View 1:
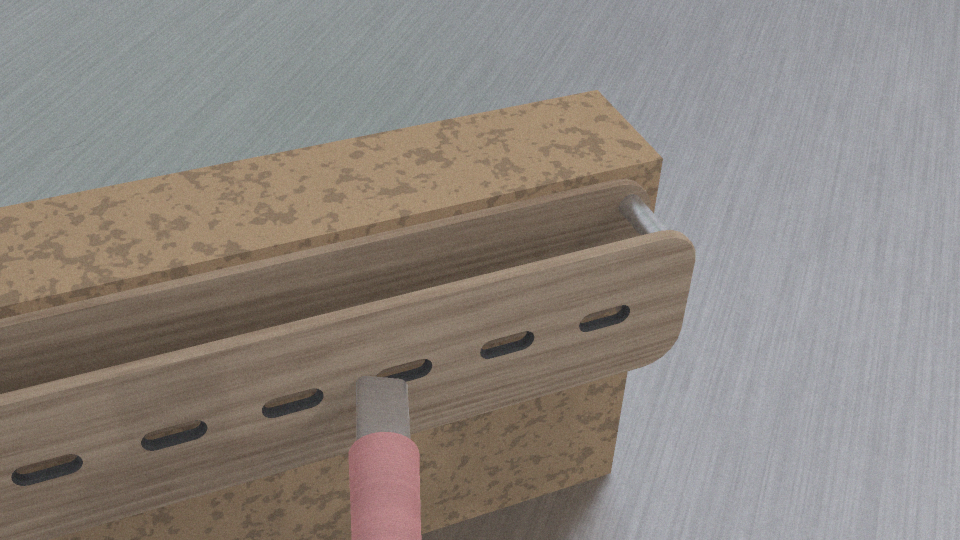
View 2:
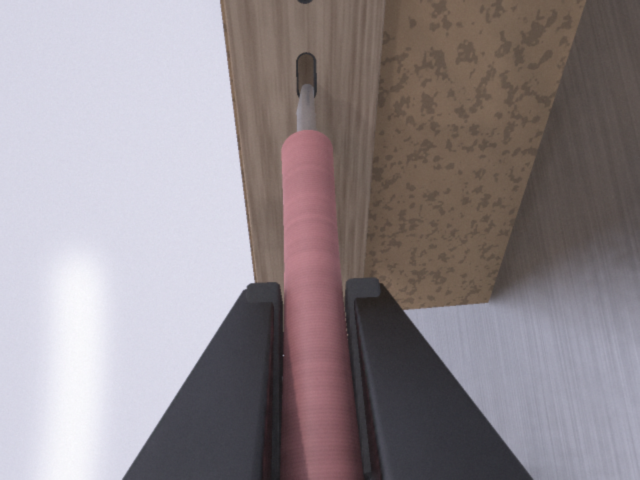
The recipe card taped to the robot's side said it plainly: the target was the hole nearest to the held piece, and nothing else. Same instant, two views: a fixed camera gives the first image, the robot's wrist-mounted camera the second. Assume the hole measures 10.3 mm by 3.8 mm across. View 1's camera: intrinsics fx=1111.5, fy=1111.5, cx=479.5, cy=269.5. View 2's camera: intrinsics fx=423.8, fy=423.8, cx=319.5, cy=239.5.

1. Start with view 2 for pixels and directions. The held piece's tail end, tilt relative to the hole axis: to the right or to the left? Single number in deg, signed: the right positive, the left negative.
-8

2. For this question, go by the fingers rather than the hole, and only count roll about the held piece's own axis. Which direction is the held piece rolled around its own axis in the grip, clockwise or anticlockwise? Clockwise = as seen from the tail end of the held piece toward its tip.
Clockwise

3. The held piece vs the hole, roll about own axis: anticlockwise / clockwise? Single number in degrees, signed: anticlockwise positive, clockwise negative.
-11

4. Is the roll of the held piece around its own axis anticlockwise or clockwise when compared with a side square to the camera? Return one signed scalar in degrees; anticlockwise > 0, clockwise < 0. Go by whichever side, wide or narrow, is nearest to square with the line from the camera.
-12

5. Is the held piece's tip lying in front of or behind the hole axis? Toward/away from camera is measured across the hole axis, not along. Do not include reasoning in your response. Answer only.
Behind

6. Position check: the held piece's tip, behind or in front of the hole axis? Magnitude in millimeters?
4.5 mm behind

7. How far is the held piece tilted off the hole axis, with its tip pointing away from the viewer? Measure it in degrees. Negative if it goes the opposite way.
-16

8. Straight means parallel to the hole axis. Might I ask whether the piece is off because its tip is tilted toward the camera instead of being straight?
Yes
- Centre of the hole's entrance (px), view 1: (403, 373)
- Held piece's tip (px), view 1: (381, 382)
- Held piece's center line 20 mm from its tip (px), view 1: (384, 462)
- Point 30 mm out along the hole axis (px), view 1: (465, 492)
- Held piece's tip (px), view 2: (304, 100)
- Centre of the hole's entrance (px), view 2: (306, 77)
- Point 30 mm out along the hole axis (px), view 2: (321, 123)
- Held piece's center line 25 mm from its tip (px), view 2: (308, 174)
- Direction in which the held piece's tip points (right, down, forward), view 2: [-0.05, -0.81, 0.59]
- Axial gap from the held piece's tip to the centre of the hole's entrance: 1.5 mm
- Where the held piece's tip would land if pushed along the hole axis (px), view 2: (304, 98)
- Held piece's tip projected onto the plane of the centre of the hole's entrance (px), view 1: (379, 377)

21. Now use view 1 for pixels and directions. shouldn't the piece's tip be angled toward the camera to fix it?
yes

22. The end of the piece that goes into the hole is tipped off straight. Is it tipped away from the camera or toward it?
away
